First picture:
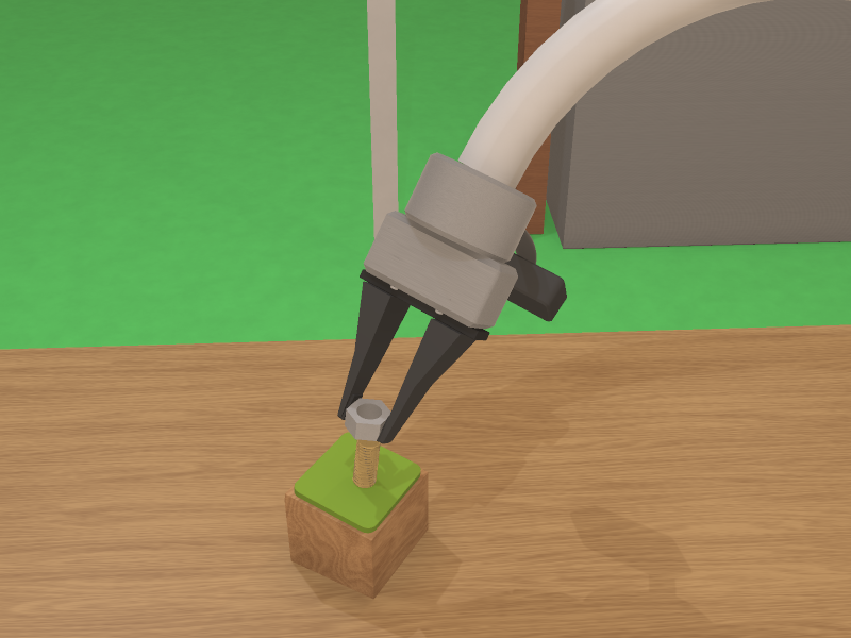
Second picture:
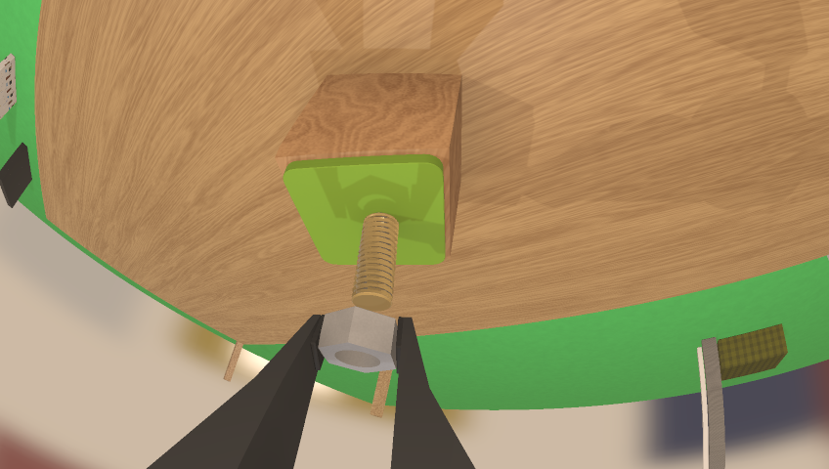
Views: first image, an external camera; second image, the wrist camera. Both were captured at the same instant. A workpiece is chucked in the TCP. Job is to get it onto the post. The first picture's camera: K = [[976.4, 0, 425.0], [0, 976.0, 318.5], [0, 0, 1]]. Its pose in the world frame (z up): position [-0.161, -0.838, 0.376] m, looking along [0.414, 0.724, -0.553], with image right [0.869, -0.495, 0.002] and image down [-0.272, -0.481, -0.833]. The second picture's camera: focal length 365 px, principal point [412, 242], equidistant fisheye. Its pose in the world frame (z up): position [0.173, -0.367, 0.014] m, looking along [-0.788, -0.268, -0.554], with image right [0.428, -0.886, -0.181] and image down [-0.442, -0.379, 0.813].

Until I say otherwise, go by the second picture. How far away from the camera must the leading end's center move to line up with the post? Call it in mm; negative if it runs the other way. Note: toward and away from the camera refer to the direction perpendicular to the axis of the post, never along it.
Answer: 0
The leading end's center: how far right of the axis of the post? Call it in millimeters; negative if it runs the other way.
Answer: -2
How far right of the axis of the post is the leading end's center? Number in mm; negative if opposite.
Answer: -2
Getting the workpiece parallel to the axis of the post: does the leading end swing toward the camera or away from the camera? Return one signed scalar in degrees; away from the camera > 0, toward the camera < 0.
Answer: -4
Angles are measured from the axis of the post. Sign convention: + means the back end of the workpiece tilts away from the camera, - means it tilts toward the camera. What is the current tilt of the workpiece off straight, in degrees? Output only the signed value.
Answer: -4
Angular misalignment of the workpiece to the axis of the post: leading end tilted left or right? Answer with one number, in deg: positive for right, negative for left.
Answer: 3
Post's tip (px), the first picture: [369, 439]
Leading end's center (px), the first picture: [367, 427]
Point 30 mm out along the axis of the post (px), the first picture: [372, 405]
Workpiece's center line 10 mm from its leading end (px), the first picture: [368, 415]
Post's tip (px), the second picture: [371, 303]
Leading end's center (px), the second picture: [363, 325]
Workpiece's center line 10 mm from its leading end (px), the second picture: [359, 350]
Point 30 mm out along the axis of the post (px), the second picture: [363, 380]
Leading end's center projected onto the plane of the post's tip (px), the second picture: [366, 303]
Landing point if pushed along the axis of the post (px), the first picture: [366, 437]
